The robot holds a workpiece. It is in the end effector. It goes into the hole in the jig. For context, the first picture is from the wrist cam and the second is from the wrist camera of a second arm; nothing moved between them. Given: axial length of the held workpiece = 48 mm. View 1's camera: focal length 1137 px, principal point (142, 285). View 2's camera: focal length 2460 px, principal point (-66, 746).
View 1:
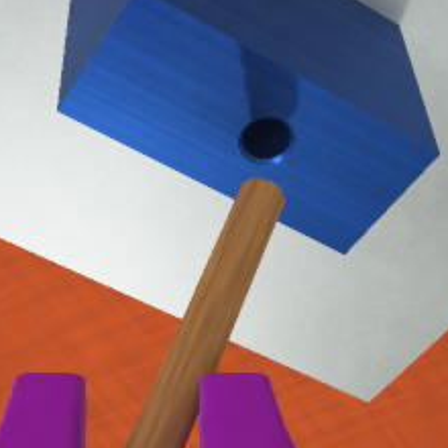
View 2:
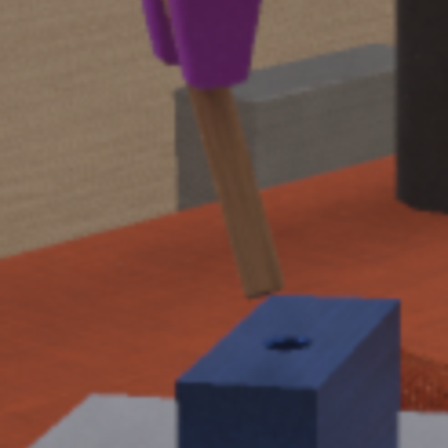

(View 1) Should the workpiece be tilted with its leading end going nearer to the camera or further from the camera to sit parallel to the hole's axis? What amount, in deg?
Further, 7°
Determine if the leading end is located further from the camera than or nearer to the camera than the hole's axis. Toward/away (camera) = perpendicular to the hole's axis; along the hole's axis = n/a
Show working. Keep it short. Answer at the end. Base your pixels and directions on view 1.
View 1: leading end at (263, 193), hole at (266, 141)
View 2: leading end at (266, 294), hole at (287, 343)
Let g be the gap along the axis, d the offset away from view 1's camera, and s the offset to the right in view 1
s ≈ -1.0 mm
In view 1 it looks 5.2 mm out along the axis: 0.57 g + 0.82 d + 0.01 s = 5.2
In view 2 it looks 5.8 mm out along the axis: 0.96 g - 0.11 d - 0.25 s = 5.8
Solving: g = 6.0 mm, d = 2.2 mm
So: Further
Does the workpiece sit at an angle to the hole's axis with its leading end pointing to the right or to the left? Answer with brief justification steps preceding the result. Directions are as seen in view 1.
Leading end at (263, 193)
30 mm back along its center line: (163, 426)
If it were straight, that would be at (287, 408)
The difference has a component of 127.8 px to the left
At about 11.52 px/mm, that's 127.8 / 11.52 = 11.1 mm
Its rear end leans asin(11.1 / 30) = 22° that way, so its leading end points to the right
So: Right
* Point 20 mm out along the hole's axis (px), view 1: (282, 264)
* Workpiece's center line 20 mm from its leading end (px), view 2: (220, 128)
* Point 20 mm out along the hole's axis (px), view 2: (285, 174)
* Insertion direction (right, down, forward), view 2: [0.07, 0.90, 0.42]
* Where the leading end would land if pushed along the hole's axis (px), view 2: (266, 344)
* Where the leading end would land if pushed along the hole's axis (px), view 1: (259, 159)
